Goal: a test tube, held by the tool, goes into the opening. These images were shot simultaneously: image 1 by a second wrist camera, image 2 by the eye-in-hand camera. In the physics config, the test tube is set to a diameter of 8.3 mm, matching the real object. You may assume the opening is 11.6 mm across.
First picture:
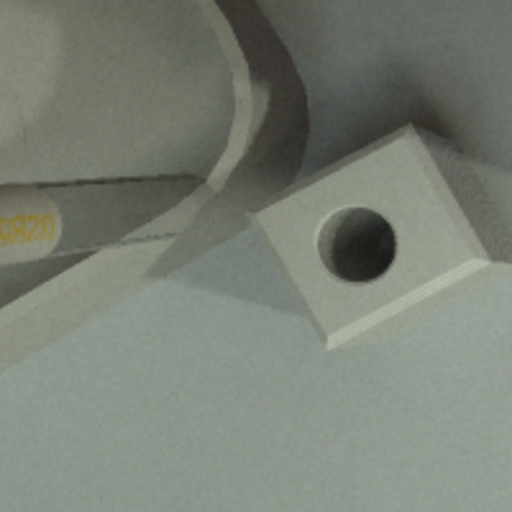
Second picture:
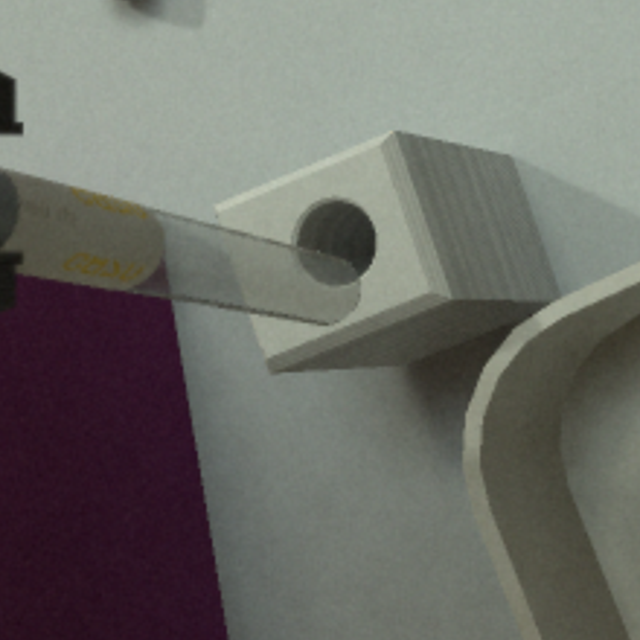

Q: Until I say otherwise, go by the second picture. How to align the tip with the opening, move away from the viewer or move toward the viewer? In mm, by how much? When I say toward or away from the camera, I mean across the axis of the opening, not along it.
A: 14.4 mm away

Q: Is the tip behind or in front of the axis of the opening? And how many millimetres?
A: 14.4 mm in front

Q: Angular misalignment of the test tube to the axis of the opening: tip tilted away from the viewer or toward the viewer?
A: away

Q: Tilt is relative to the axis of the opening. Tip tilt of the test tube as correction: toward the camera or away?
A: As correction, the tip should be tilted 4° toward the camera.

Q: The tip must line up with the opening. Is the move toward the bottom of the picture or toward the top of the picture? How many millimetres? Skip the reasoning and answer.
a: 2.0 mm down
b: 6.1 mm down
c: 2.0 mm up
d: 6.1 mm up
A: d

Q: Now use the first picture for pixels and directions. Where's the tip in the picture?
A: (190, 203)

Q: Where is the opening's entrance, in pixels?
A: (355, 244)

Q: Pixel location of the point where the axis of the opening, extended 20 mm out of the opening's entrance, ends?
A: (309, 240)

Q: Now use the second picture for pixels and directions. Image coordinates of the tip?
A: (330, 291)

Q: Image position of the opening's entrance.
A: (334, 243)

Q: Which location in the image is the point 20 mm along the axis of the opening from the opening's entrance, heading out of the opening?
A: (229, 235)

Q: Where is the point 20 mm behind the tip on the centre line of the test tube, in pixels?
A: (224, 268)

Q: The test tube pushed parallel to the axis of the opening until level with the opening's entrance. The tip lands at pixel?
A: (431, 294)

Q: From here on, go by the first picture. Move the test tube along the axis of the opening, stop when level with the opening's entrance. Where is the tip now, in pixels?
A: (253, 212)

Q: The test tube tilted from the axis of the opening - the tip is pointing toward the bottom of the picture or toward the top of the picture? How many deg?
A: 7° up

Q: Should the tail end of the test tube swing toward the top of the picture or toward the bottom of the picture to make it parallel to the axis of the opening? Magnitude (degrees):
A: 7° up
